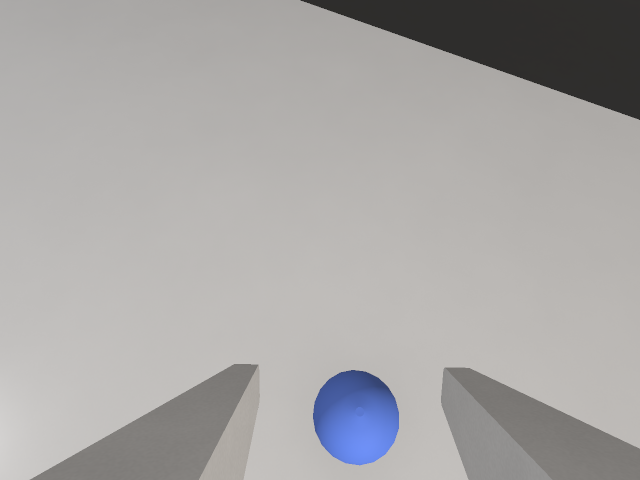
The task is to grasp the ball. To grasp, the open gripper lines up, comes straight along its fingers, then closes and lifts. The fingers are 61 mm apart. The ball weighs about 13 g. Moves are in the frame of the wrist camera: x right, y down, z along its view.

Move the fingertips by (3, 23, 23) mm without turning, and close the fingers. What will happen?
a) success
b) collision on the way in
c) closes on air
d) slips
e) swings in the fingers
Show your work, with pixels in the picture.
Open fingertips: (277, 419) and (432, 422)
Their height above the table: 20 mm
Way in: clear.
The fingers overlap it by 13 mm from their tips.
Width at the pads: 32 mm
Once gripped, the pads press on it about 15° from head-on.
Weight: about 13 g
Center of mass: (355, 415)
The pads can hold that.
Answer: a

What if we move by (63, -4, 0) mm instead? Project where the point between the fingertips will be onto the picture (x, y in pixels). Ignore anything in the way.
(539, 369)

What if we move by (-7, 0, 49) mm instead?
(326, 342)

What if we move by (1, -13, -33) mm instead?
(366, 380)
